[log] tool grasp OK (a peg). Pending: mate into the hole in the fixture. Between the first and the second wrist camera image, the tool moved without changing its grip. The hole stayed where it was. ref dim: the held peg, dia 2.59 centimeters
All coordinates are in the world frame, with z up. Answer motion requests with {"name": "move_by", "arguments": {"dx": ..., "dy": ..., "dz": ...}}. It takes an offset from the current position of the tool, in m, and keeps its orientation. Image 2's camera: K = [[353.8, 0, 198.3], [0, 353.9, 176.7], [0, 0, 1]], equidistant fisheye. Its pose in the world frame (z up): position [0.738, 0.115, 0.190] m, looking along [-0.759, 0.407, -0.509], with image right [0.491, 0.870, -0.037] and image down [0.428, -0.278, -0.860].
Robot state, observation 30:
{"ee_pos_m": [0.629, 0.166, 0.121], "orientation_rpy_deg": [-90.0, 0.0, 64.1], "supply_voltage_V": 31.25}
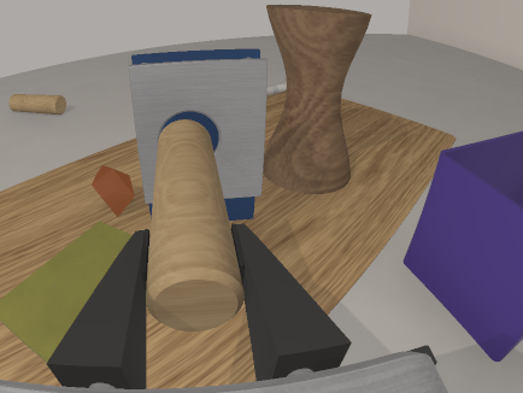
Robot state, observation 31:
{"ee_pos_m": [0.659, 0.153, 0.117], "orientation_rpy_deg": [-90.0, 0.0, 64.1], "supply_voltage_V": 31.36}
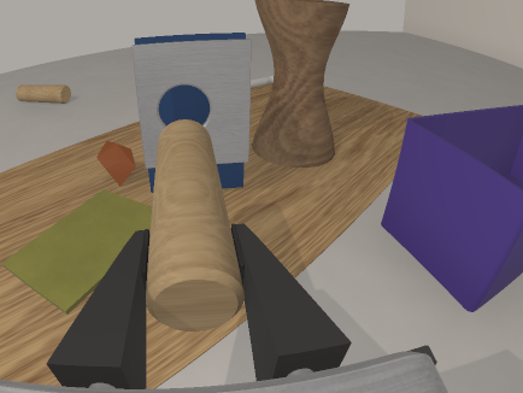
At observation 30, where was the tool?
[0.629, 0.166, 0.121]
